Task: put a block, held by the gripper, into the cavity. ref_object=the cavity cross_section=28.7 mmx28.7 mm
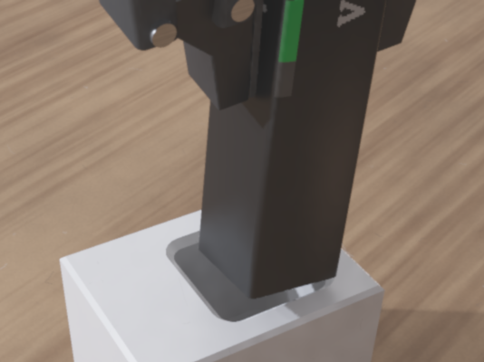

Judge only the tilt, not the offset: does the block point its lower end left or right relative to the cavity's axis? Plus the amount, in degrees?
3.1° left
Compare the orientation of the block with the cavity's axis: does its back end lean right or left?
right
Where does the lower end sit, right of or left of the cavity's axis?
right
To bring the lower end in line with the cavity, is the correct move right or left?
left
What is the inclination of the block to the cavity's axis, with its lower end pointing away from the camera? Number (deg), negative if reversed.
-10.0
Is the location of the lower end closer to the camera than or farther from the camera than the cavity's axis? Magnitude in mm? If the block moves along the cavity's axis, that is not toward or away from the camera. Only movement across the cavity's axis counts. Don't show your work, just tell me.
3 mm closer
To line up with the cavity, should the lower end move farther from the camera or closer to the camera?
farther
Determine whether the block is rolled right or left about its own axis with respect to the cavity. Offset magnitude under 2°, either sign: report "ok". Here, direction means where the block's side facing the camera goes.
ok
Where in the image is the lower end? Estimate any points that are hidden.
[266, 263]
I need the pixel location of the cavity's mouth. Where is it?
[249, 262]
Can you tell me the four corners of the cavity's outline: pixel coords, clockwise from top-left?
[168, 247], [267, 211], [333, 278], [227, 320]
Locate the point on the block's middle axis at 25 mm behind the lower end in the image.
[278, 166]
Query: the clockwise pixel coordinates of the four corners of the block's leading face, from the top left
[198, 249], [279, 231], [335, 277], [250, 300]
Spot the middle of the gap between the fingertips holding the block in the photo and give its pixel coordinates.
[297, 57]
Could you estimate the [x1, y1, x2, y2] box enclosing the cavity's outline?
[168, 211, 333, 320]
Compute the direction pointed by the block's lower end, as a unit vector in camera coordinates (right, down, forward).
[-0.08, 0.84, 0.54]
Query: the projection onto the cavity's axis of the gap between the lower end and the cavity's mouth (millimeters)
3
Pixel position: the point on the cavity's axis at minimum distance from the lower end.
[249, 252]
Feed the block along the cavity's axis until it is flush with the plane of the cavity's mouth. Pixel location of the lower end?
[265, 273]
